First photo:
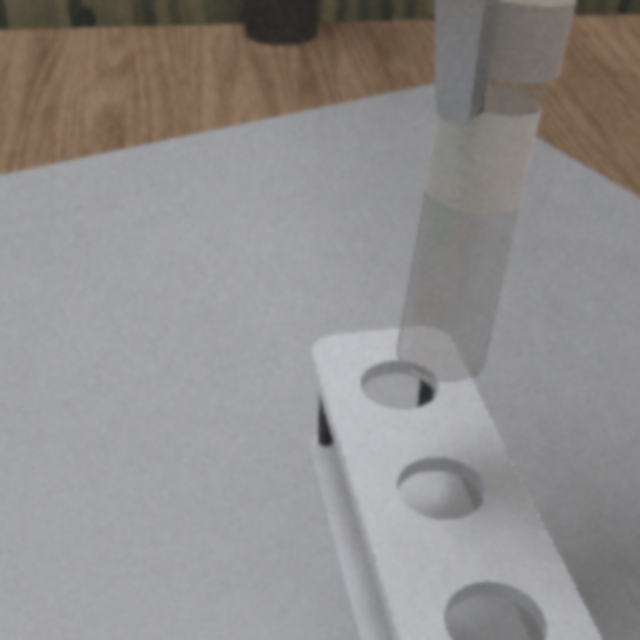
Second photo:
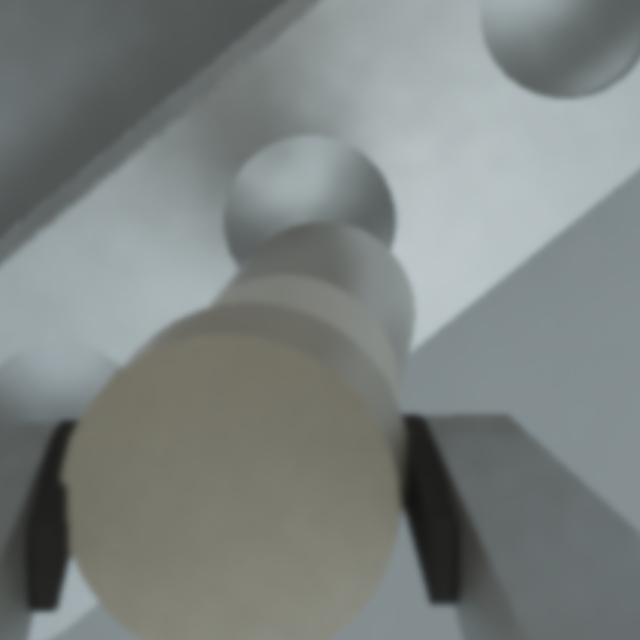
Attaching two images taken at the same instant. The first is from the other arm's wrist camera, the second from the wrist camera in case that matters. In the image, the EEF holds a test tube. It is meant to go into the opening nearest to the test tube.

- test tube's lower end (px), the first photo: (439, 359)
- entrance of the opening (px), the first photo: (441, 487)
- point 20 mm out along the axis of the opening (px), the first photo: (448, 425)
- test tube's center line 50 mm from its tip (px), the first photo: (480, 154)
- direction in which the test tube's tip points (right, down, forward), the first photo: [-0.11, 0.88, 0.47]
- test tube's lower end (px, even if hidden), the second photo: (323, 312)
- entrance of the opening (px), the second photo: (310, 221)
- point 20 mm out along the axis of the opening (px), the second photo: (316, 249)
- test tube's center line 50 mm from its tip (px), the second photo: (276, 405)
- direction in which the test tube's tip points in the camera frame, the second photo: [0.13, -0.13, 0.98]
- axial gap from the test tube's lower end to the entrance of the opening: 37.9 mm
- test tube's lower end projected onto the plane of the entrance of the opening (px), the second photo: (310, 251)
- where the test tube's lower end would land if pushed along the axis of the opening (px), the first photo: (427, 482)
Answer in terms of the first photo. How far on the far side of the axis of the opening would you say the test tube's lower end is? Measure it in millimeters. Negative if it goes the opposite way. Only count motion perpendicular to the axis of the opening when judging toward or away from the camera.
1.2
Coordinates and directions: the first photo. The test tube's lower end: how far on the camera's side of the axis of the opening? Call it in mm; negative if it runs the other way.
-1.2
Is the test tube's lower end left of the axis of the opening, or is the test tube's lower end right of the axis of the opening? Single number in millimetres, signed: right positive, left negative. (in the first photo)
-3.6
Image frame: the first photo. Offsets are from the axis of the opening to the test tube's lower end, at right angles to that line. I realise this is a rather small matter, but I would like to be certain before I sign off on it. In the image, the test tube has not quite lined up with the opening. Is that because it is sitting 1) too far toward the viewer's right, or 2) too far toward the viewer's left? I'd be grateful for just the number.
2
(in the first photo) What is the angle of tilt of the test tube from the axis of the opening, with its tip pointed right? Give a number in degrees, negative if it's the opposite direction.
-5
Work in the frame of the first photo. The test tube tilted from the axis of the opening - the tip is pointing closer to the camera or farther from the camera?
closer
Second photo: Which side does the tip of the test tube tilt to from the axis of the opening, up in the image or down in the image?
down
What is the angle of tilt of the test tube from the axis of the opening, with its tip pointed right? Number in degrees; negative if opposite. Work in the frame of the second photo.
7
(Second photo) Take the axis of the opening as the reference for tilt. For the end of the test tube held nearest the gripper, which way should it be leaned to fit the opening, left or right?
right
